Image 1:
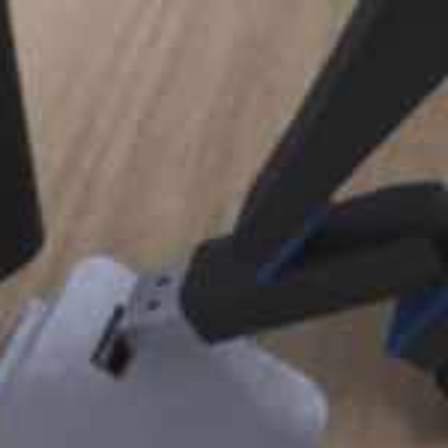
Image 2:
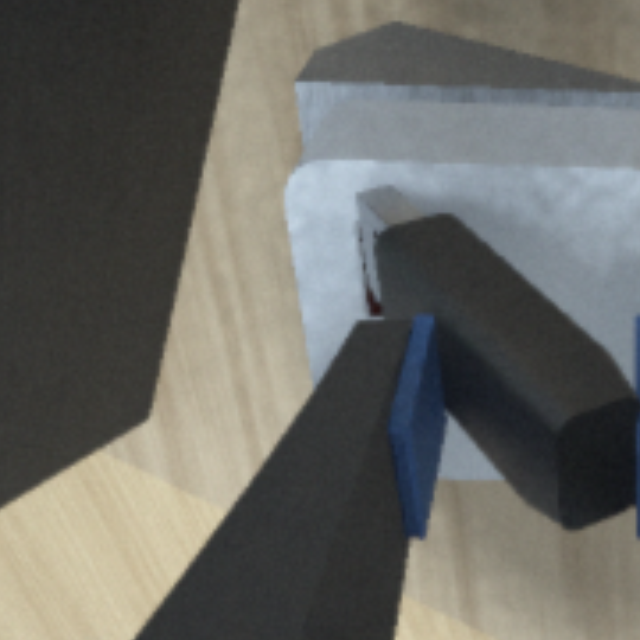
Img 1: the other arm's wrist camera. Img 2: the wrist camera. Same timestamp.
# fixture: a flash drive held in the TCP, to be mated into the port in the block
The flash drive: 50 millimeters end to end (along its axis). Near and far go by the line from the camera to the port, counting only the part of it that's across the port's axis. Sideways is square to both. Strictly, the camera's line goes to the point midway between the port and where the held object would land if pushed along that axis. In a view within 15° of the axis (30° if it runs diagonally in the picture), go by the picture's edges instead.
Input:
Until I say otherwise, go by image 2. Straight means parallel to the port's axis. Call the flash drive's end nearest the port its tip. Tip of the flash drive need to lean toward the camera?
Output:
Yes
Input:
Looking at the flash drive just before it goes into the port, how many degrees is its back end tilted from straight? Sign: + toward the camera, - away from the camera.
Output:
+14°
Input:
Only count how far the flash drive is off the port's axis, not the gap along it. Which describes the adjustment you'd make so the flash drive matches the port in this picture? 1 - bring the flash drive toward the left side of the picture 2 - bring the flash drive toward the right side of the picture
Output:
2
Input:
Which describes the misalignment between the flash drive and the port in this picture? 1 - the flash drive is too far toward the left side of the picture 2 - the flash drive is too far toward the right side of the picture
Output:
1
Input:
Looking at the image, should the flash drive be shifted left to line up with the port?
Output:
No
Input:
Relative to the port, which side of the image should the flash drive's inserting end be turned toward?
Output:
Right
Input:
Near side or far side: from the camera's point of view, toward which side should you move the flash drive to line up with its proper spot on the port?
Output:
Far side
